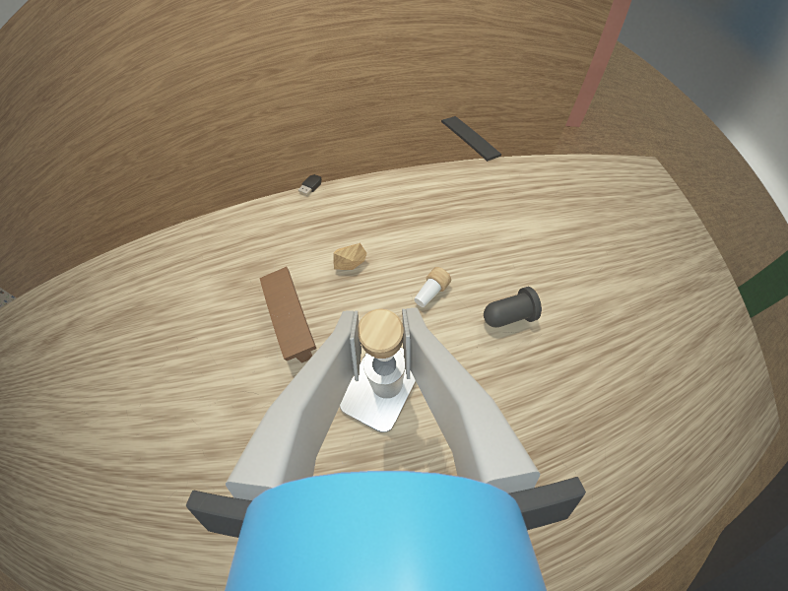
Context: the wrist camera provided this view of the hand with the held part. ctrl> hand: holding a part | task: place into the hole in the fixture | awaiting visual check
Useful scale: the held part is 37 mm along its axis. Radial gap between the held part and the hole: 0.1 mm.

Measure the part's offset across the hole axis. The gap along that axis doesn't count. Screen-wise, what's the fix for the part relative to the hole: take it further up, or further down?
Take it further down on the screen.

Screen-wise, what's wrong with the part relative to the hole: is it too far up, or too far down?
It's too far up on the screen.
